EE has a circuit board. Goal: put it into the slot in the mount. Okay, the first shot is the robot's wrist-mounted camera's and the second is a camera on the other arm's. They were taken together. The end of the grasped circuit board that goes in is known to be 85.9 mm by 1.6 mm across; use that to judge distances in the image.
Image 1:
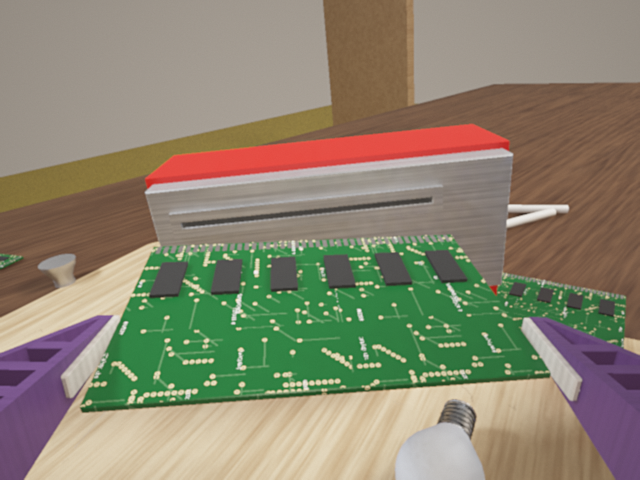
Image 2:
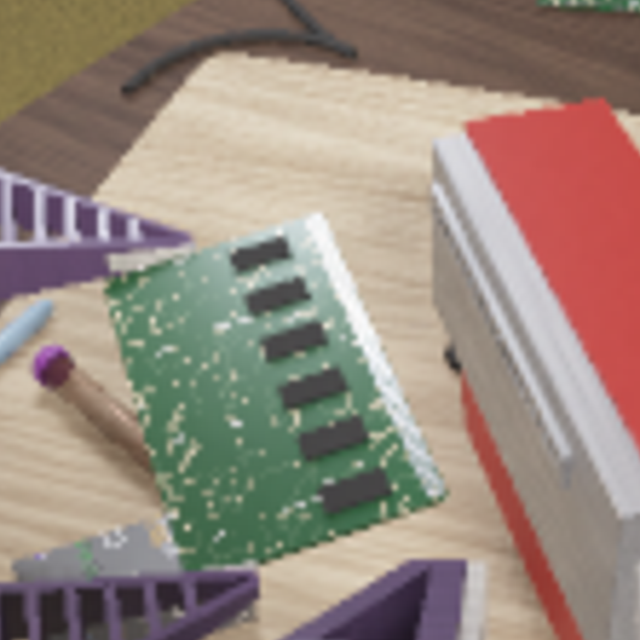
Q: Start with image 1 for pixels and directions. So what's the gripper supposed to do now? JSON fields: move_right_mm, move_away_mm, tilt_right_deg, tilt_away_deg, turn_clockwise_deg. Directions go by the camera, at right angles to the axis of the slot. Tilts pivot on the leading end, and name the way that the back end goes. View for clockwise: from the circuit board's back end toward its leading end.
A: {"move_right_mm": 0.0, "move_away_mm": 0.1, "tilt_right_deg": -4, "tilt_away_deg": -6, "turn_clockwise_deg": -6}
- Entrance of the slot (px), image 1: (306, 212)
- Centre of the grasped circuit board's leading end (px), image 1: (307, 242)
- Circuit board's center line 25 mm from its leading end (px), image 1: (314, 296)
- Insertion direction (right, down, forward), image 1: [-0.03, -0.40, 0.91]
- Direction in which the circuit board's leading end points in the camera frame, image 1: [-0.10, -0.50, 0.86]
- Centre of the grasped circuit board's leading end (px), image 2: (379, 343)
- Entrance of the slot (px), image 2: (489, 322)
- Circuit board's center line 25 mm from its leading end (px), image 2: (267, 380)
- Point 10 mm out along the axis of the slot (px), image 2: (444, 330)
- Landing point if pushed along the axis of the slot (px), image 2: (489, 321)
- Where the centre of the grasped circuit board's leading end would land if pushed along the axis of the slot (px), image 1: (306, 212)
